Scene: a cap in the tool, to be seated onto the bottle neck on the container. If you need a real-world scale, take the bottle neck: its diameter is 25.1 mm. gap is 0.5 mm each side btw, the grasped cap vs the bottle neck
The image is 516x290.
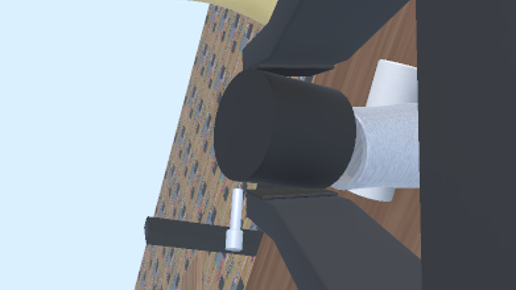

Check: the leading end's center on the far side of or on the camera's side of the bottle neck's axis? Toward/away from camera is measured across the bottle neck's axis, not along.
far side
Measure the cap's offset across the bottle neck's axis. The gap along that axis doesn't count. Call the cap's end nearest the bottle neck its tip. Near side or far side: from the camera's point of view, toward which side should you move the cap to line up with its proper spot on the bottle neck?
Near side
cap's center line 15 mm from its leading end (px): [280, 131]
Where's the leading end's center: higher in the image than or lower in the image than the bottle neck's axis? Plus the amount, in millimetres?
3.2 mm higher
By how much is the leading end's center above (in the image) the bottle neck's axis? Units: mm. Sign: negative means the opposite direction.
3.2
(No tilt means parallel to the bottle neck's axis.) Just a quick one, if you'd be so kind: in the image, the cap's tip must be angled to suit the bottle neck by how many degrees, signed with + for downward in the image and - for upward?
-9°
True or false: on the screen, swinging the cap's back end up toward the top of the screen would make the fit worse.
True
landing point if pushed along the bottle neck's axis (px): [333, 138]
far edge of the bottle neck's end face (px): [313, 149]
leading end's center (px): [320, 138]
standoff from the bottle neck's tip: 5.0 mm
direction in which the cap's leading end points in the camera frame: [0.81, 0.13, 0.57]
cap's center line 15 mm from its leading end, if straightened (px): [279, 139]
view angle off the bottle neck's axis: 49°
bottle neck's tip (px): [338, 148]
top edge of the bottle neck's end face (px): [337, 108]
